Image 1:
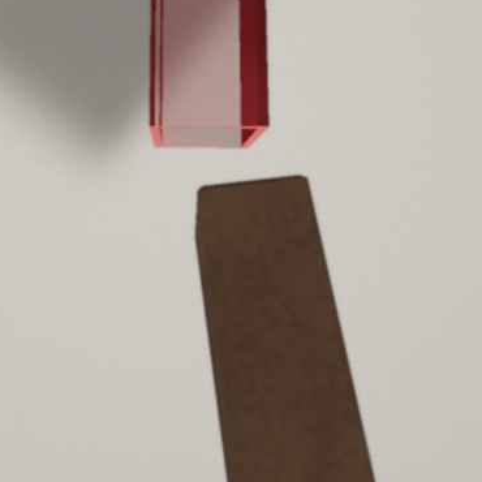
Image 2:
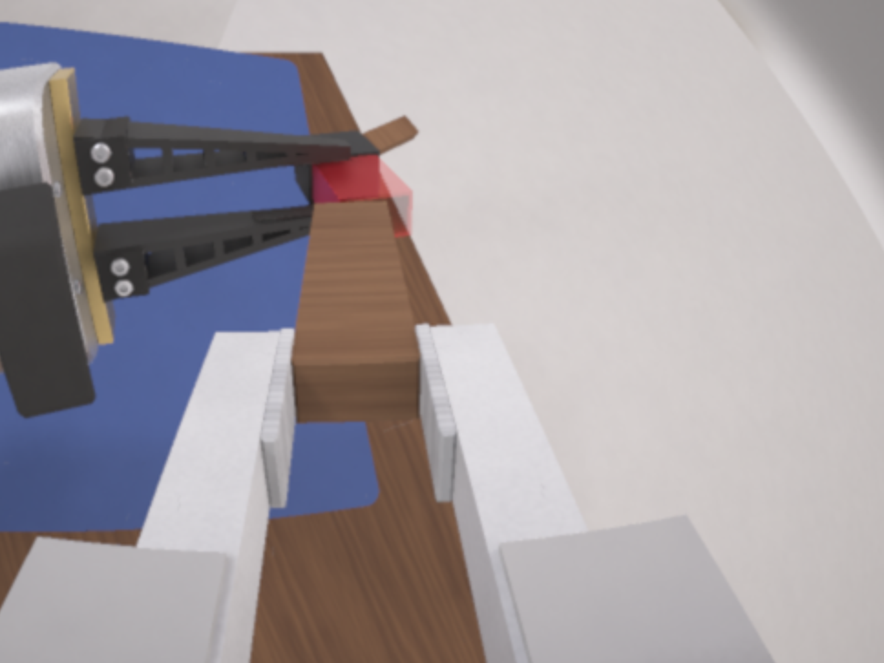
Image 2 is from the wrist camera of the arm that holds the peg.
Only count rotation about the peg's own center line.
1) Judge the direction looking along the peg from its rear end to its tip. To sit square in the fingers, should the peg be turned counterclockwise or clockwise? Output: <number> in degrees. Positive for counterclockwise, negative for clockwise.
0.0
